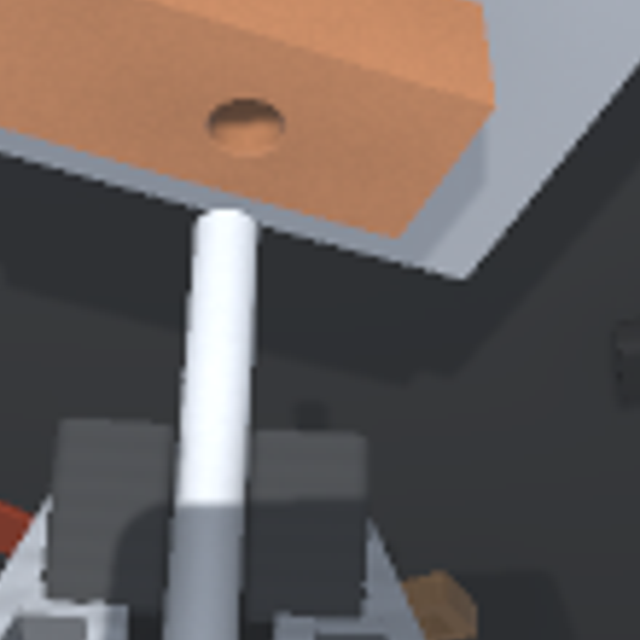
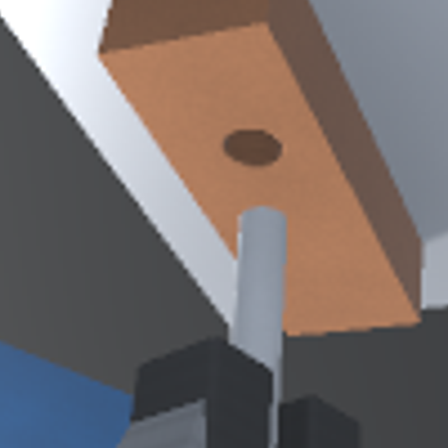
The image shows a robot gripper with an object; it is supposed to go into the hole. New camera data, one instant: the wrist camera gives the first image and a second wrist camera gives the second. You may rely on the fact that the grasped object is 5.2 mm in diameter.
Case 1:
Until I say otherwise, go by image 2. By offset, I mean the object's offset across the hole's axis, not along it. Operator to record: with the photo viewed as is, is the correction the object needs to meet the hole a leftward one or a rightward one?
Leftward

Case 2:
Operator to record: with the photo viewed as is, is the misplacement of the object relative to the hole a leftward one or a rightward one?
Rightward

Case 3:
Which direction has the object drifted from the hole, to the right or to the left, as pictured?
It has drifted to the right.

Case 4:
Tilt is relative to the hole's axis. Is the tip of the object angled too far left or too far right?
Too far left
